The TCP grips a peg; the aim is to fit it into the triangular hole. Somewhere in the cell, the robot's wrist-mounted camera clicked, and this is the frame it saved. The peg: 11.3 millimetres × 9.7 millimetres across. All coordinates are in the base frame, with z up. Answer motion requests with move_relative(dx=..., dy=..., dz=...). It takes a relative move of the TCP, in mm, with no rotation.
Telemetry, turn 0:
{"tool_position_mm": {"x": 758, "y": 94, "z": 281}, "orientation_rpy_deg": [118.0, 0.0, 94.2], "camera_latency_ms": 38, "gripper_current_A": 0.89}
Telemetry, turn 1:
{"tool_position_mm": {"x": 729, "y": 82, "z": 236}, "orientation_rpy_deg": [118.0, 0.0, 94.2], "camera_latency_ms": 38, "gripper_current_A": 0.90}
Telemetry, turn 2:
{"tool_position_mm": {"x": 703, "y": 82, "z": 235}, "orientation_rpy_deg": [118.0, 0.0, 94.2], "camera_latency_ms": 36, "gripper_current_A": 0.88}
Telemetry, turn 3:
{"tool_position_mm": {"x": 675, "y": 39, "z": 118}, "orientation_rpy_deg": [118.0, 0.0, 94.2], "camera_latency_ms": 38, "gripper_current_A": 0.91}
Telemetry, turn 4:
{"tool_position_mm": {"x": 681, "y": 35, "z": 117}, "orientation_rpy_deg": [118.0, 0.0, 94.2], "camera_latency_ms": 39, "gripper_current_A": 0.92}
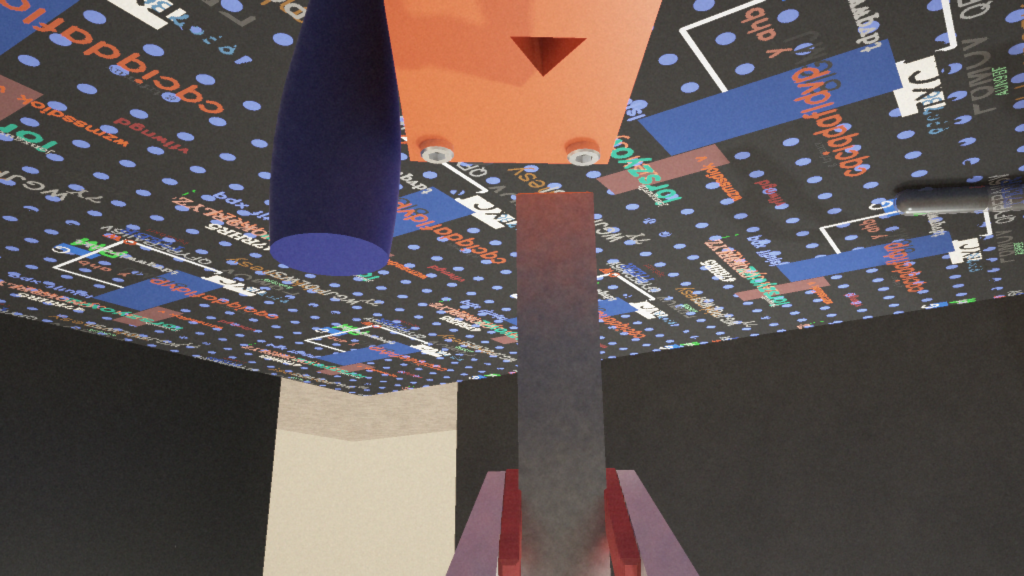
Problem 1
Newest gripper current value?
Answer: 0.92 A

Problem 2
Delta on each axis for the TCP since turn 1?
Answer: {"x": -48, "y": -47, "z": -119}

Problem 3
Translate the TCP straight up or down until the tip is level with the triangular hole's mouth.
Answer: move_relative(dx=0, dy=0, dz=-23)

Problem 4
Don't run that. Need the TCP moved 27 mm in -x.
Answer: move_relative(dx=-27, dy=0, dz=0)
